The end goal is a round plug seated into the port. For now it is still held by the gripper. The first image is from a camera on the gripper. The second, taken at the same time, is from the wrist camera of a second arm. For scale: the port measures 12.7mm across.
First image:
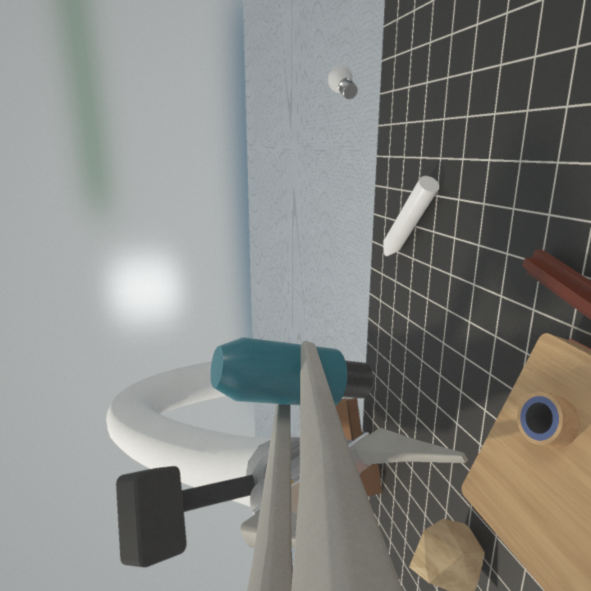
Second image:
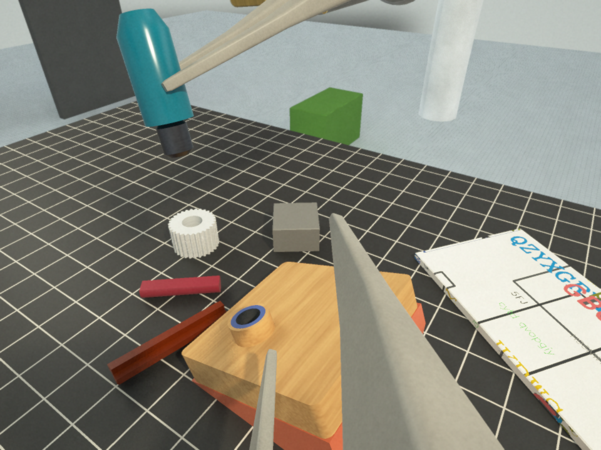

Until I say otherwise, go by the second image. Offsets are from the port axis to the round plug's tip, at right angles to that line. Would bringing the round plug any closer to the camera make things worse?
Yes
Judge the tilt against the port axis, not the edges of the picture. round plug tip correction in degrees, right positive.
6
